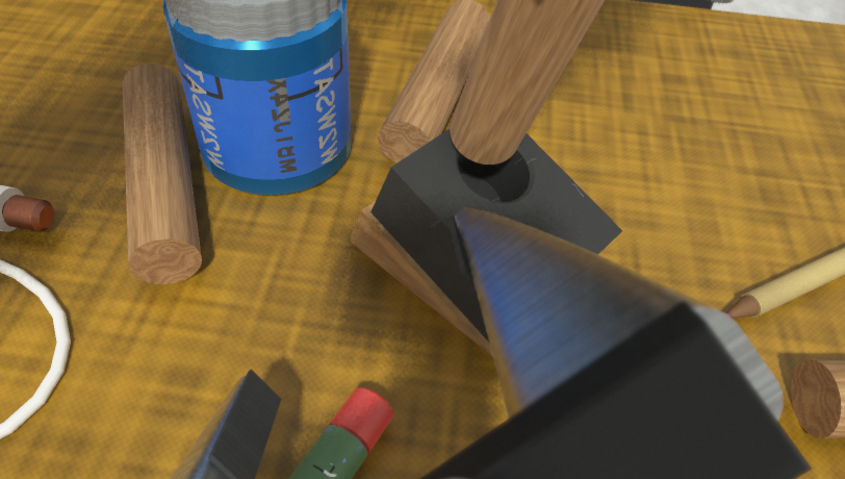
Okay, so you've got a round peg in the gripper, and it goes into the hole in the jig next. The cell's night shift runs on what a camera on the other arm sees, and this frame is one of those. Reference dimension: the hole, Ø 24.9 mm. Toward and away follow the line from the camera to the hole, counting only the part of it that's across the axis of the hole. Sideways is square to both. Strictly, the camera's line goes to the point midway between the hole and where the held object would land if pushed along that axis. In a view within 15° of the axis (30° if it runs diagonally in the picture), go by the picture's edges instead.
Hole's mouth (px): (495, 166)
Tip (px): (484, 133)
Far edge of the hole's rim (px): (511, 142)
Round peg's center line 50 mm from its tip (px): (536, 25)
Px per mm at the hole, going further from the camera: 2.4
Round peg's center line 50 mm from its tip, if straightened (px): (558, 16)
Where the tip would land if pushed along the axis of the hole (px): (478, 143)
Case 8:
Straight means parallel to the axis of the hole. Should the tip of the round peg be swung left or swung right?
It should be swung left.
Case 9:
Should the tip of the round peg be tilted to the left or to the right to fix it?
The tip should be tilted to the left.
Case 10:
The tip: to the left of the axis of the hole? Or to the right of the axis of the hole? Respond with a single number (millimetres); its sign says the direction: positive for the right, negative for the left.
-8.8
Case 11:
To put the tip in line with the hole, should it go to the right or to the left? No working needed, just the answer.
Right
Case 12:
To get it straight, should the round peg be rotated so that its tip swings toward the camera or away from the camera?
Toward the camera
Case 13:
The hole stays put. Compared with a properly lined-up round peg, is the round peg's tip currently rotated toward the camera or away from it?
The tip is rotated 8° away from the camera.
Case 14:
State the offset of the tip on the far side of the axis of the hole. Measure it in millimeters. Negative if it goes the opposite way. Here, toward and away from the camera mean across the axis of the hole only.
+4.0
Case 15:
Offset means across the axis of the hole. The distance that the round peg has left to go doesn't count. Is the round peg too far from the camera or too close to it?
Too far from the camera, by 4.0 mm.
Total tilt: 8°
